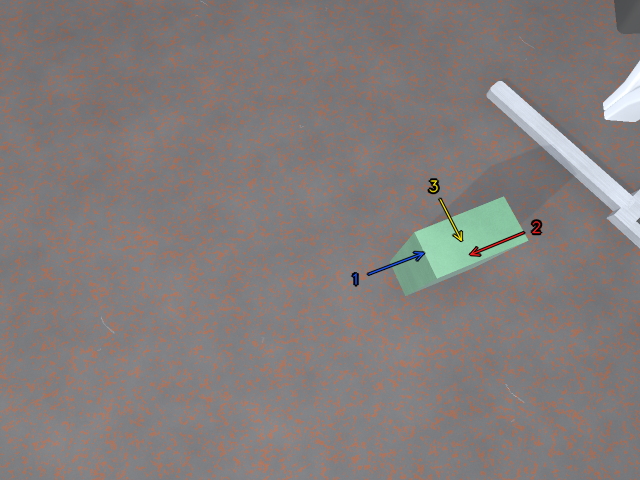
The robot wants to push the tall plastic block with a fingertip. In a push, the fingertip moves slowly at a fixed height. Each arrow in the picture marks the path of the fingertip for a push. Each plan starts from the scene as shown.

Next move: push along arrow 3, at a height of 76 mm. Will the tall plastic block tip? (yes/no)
yes

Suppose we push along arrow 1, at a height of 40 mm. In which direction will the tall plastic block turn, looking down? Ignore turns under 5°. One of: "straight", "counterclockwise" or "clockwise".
clockwise

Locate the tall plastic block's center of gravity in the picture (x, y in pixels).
(448, 252)
